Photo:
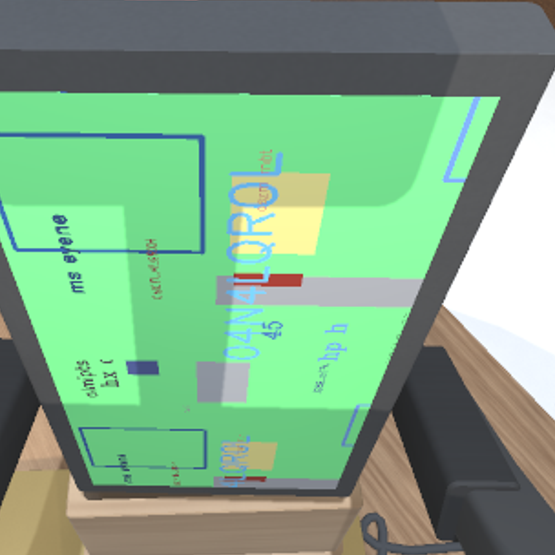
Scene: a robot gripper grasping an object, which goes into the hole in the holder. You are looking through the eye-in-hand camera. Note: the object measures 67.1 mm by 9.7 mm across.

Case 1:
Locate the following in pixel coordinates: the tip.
x=214, y=475
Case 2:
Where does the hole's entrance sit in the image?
x=213, y=475
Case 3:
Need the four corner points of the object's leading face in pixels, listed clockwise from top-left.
x=82, y=453, x=347, y=459, x=352, y=497, x=76, y=491
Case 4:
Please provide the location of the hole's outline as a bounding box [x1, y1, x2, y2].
[82, 452, 345, 500]
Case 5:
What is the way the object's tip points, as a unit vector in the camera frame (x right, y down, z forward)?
[0.00, 0.62, 0.78]
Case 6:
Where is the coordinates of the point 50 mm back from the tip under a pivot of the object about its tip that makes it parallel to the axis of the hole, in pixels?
x=215, y=379
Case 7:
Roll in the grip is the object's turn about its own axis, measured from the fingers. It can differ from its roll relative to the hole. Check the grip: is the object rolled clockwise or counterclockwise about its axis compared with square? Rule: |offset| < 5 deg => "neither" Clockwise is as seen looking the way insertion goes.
neither
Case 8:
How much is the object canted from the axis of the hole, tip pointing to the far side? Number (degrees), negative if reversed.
-2
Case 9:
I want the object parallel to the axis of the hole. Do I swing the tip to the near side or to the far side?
far side
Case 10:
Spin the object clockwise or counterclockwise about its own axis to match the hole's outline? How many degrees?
counterclockwise, 3 deg
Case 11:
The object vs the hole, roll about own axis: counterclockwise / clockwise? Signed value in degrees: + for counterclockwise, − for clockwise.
-3
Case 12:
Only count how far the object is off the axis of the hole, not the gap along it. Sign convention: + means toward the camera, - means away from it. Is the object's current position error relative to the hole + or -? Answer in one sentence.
The error is +.
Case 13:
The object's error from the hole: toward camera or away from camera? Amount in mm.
Toward camera, 3 mm.
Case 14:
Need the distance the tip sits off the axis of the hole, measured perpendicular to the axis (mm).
3 mm
